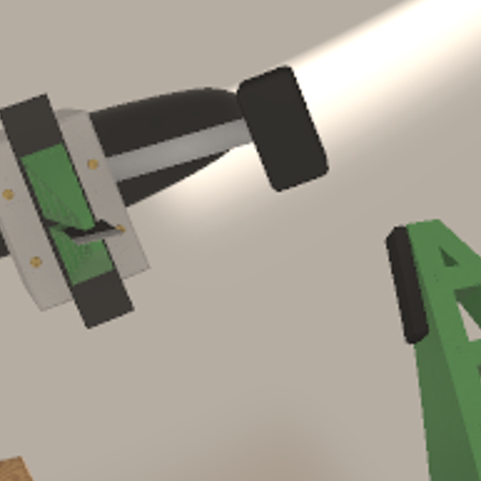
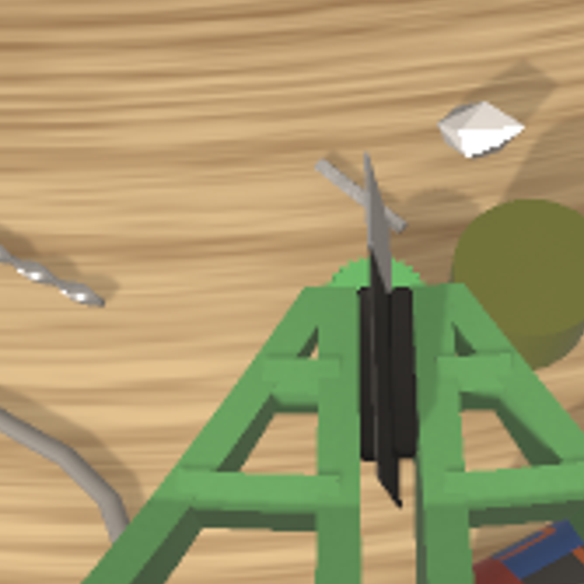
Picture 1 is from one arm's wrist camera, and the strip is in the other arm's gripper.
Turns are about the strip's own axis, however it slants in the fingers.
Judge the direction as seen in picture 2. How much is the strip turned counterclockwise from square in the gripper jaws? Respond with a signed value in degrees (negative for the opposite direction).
9
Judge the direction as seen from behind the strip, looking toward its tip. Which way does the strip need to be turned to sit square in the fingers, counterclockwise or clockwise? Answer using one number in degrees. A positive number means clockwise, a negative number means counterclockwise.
9
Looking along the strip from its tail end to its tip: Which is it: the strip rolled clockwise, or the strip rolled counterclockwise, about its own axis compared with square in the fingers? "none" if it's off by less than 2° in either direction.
Counterclockwise
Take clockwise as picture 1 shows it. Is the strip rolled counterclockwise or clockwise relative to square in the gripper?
Clockwise
